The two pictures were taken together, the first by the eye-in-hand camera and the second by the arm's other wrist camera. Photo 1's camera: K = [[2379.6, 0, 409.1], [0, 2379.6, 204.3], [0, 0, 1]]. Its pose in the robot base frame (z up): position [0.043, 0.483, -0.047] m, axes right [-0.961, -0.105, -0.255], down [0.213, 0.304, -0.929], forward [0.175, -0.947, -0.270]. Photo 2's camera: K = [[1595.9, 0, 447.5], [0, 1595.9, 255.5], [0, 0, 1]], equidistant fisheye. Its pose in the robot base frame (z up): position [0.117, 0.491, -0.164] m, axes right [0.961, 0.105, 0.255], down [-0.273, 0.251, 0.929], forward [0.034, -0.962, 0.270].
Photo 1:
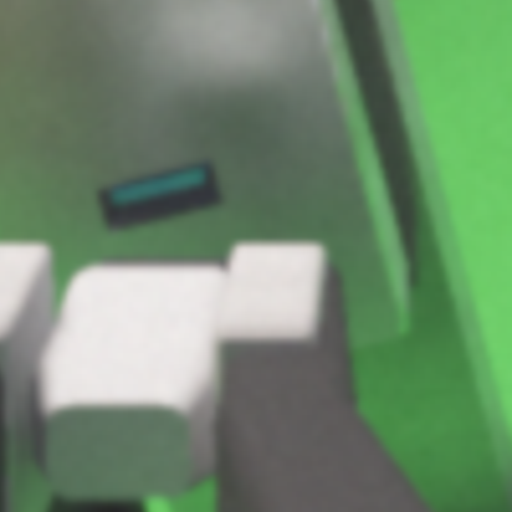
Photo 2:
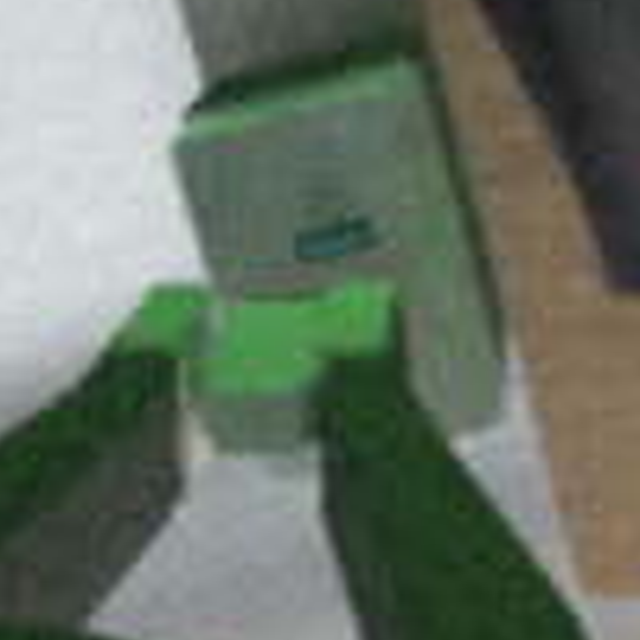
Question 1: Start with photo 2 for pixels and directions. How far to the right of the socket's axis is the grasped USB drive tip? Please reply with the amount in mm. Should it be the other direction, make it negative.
-3.7

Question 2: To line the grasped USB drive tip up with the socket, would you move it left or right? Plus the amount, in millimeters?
Right, 3.7 mm

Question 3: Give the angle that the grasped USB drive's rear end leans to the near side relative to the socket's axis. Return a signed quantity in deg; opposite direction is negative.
0.0

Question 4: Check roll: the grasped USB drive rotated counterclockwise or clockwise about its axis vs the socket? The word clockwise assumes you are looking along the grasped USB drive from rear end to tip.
Clockwise

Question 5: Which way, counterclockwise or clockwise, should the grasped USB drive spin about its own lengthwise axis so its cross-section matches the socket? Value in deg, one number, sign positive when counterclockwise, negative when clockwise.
+14.8

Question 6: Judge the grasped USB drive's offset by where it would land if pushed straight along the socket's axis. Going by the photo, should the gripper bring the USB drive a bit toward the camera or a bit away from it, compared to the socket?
A bit toward the camera, 2.1 mm.
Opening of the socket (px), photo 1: [159, 197]
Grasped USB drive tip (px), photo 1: [170, 281]
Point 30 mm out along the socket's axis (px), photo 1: [126, 289]
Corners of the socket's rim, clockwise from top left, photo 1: [94, 189], [211, 160], [224, 204], [108, 234]
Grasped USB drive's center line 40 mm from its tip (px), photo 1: [118, 450]
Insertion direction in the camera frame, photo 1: [0.00, -0.28, 0.96]
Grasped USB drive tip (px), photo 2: [289, 309]
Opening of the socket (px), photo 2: [335, 240]
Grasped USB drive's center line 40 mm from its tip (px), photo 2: [254, 422]
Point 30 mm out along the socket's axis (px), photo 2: [319, 300]
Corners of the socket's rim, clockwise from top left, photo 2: [291, 235], [370, 215], [378, 244], [300, 264]
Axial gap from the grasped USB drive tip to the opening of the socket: 30.8 mm
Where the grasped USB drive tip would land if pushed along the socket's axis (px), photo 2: [308, 246]
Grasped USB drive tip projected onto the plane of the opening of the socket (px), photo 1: [199, 187]
